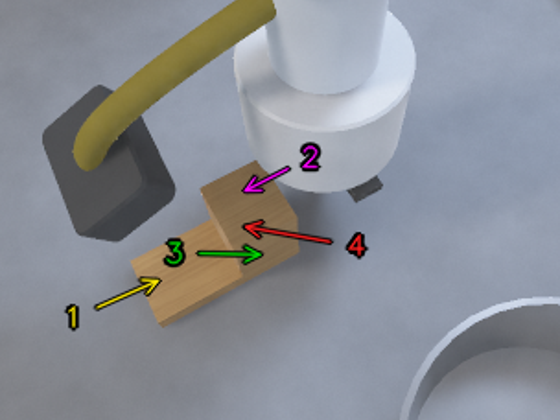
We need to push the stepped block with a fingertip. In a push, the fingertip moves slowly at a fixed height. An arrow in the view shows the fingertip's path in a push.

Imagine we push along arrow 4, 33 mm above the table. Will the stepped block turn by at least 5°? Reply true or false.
true
